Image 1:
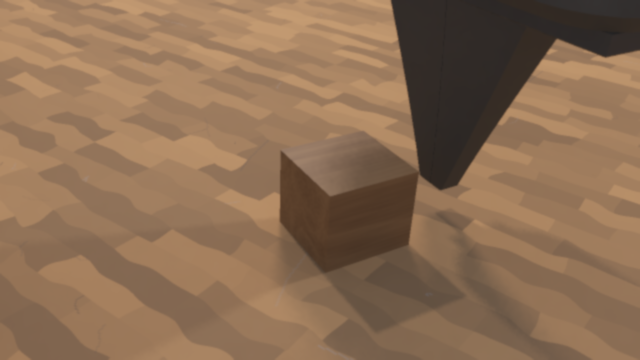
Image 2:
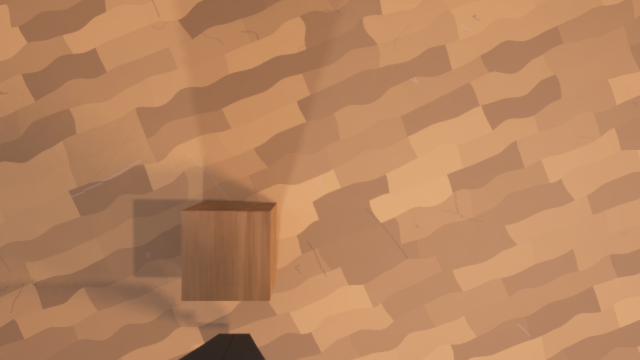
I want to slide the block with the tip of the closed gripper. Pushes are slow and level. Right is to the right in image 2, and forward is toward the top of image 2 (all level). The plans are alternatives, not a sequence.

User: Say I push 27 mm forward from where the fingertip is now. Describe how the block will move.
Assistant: It slides along with almost no turn.

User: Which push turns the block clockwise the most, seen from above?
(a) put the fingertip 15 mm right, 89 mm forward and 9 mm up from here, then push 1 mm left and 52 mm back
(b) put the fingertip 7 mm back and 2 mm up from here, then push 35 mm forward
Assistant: (a)

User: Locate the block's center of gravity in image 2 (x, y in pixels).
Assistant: (233, 247)

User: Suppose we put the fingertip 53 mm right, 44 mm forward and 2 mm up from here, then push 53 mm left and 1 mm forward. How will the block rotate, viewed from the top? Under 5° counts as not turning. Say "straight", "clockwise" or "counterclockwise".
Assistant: counterclockwise

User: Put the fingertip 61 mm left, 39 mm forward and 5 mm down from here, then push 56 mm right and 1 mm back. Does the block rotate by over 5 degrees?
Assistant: No.

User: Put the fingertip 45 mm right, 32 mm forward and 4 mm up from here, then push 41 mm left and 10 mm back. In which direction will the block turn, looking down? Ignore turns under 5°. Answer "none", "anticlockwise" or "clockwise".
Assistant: clockwise

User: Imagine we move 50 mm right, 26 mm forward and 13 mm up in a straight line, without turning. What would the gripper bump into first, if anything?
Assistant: Nothing

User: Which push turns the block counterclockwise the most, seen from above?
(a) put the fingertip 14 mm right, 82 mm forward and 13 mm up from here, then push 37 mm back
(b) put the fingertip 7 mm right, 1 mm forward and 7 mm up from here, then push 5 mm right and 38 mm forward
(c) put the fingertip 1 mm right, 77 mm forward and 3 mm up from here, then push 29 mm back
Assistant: (b)
